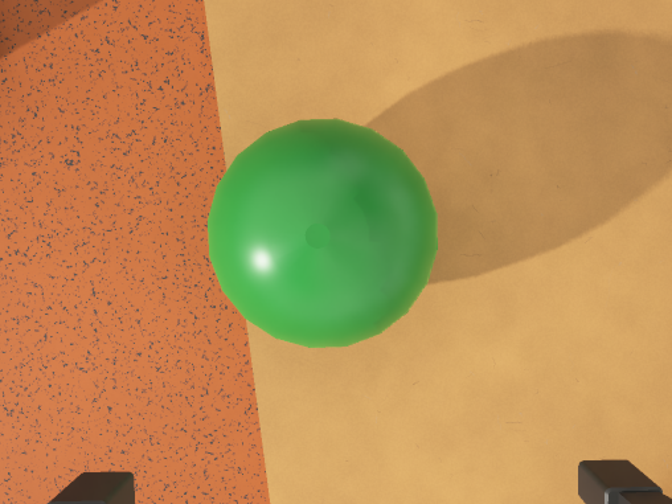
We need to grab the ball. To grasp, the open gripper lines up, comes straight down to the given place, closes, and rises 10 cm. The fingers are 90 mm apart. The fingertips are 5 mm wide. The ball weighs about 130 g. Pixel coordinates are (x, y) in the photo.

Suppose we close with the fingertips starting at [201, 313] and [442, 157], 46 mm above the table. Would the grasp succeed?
Yes.
